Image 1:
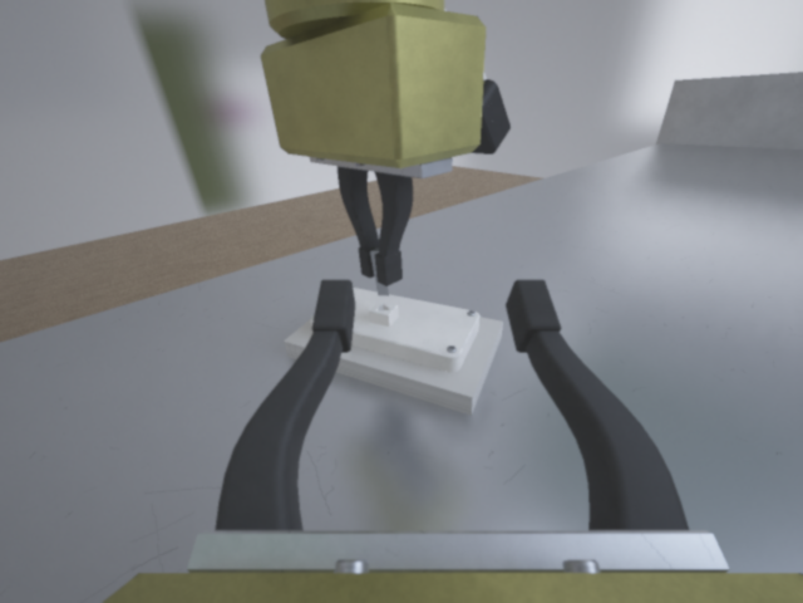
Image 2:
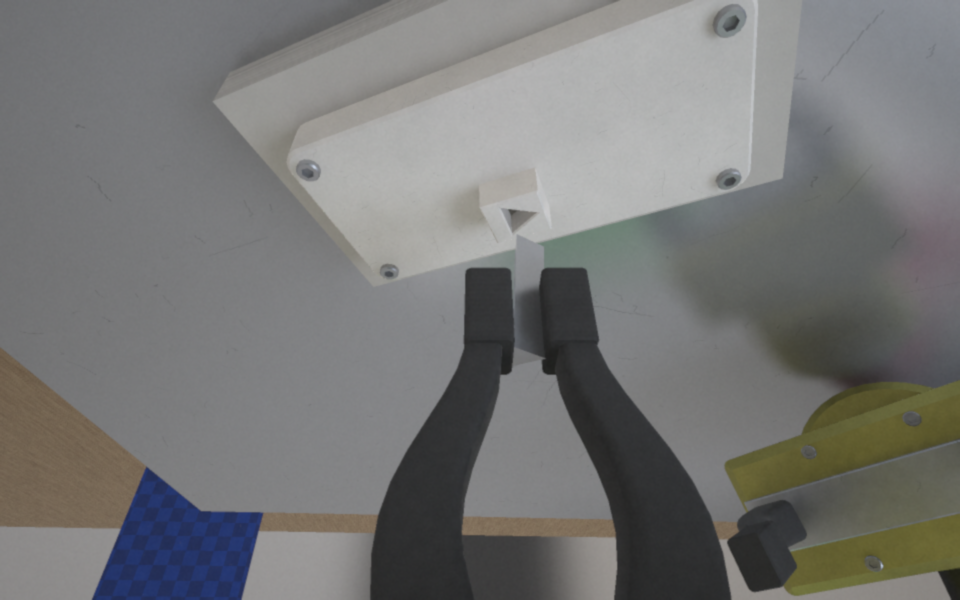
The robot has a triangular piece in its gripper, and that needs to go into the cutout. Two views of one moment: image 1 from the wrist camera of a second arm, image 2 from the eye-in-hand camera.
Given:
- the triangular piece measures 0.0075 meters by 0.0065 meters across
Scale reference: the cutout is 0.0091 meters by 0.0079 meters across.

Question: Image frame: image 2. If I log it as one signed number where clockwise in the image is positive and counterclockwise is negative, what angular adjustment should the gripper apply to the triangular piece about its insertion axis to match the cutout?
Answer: -21°
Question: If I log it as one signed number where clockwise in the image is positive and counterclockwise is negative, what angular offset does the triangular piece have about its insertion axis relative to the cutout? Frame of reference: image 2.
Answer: 21°
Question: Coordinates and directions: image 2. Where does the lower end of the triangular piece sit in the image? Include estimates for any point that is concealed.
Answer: (525,245)
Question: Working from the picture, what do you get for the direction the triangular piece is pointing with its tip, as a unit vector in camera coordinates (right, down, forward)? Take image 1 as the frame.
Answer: [0.12, 0.87, 0.48]
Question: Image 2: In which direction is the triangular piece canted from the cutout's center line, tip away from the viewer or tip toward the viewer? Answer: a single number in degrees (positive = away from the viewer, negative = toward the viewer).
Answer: -1
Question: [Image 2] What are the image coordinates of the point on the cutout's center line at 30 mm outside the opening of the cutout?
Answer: (523,317)
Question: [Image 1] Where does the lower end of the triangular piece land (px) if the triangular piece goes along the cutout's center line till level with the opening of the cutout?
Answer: (386,308)
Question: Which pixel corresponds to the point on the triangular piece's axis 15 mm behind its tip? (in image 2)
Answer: (524,297)
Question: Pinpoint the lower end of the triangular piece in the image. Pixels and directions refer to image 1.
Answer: (384,294)
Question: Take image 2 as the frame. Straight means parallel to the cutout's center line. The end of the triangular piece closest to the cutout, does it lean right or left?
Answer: It leans right.
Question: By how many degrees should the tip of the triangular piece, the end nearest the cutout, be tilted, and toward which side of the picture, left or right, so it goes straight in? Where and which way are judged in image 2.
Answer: 4° to the left
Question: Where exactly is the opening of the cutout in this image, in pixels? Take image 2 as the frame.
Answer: (516,219)
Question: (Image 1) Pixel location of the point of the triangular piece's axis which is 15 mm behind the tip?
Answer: (381,272)
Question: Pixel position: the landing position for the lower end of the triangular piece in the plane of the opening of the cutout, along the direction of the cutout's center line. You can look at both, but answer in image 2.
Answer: (522,215)
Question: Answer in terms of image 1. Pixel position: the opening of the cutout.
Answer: (383,307)
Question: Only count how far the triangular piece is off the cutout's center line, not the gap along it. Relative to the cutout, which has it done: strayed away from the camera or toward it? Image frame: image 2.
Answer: toward
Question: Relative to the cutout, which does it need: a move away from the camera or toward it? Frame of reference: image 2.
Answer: away
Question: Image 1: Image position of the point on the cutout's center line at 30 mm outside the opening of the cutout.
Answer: (379,265)
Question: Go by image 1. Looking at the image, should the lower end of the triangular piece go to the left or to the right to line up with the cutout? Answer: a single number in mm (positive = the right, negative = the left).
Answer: -1.8
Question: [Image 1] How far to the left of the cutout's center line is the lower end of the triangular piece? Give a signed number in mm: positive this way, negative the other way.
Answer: -1.8
